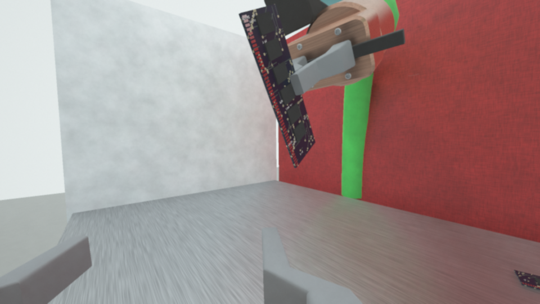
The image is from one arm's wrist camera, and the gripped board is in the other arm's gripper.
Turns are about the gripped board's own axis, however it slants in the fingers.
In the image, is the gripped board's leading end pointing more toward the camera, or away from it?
Toward
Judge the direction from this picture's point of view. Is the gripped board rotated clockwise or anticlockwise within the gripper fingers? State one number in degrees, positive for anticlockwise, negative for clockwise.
-3
